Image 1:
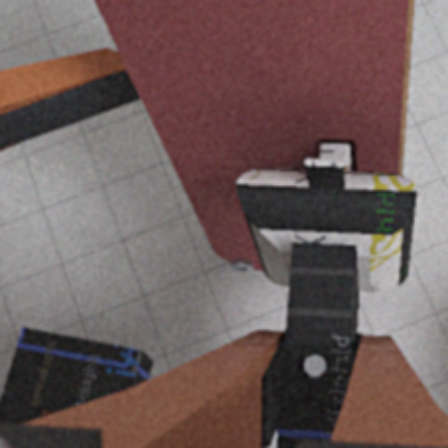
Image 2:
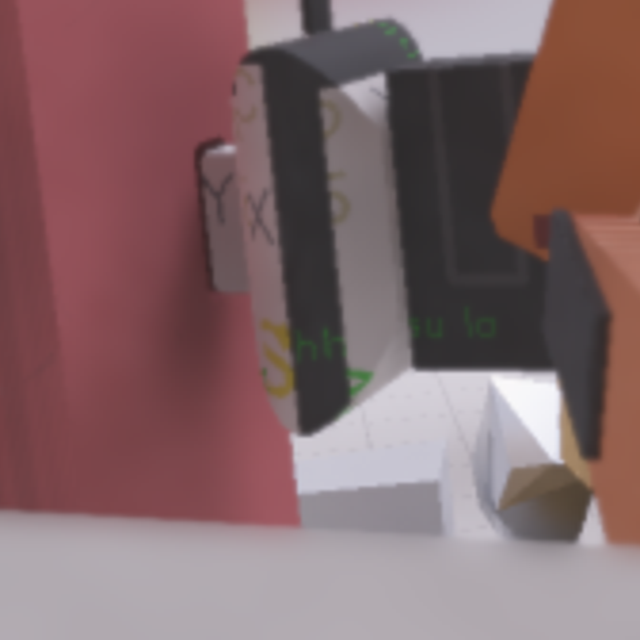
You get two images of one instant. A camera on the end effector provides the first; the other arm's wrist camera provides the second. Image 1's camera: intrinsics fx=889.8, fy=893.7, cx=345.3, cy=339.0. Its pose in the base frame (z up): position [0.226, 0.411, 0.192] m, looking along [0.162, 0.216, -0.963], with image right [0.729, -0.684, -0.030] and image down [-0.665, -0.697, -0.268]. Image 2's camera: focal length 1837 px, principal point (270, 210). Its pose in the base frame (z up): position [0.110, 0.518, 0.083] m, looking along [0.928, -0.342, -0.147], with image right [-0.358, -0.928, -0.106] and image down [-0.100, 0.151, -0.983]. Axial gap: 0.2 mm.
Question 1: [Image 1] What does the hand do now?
It's lined up and straight, so guide it straight in.
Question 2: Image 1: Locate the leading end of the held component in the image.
(336, 161)
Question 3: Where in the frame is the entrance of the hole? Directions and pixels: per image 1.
(337, 160)
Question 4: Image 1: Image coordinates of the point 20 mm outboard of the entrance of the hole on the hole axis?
(329, 274)
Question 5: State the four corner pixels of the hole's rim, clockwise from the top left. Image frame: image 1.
(314, 138), (356, 140), (357, 181), (319, 179)
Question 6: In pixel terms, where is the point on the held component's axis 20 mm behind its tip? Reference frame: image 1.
(328, 275)
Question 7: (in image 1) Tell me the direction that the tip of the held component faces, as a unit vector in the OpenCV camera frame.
[0.06, -0.96, 0.27]
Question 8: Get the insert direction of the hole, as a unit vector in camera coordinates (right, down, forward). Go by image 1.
[0.06, -0.96, 0.27]
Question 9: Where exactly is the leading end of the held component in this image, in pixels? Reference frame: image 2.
(219, 219)
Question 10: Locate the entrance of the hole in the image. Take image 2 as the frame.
(218, 219)
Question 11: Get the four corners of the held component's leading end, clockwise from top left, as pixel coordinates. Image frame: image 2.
(200, 156), (223, 149), (237, 279), (215, 290)
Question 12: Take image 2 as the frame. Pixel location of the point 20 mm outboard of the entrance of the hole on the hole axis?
(421, 212)
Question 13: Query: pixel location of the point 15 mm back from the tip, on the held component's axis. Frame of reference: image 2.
(369, 214)
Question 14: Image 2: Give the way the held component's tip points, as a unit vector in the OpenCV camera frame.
[-0.90, 0.03, 0.44]
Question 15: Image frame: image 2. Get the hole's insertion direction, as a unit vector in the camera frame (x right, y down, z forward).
[-0.90, 0.03, 0.44]
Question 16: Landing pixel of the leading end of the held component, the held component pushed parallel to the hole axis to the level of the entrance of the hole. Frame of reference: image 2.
(217, 219)
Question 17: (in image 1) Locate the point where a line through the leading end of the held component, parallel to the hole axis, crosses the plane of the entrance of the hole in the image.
(336, 160)
